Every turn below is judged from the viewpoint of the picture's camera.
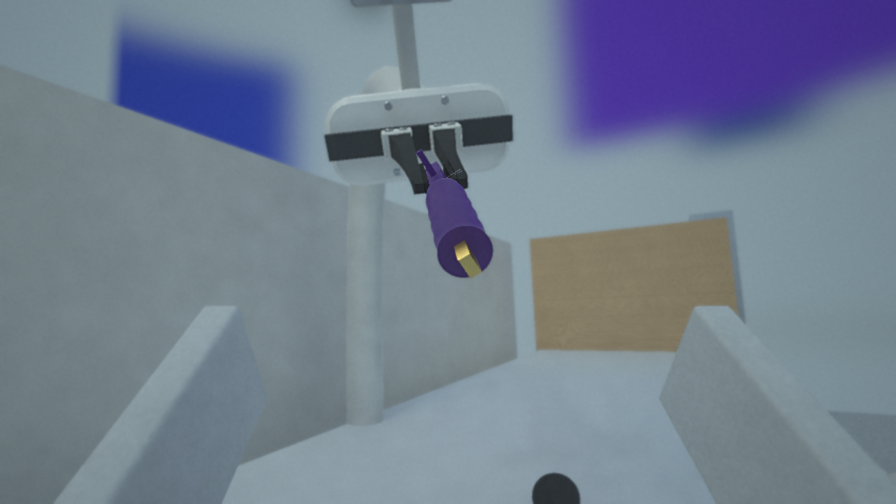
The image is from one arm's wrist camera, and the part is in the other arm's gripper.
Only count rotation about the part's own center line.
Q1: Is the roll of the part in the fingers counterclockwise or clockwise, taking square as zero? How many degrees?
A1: 27 deg counterclockwise
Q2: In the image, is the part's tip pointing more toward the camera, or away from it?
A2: toward
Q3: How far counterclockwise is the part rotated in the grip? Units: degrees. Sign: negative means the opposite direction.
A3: 27
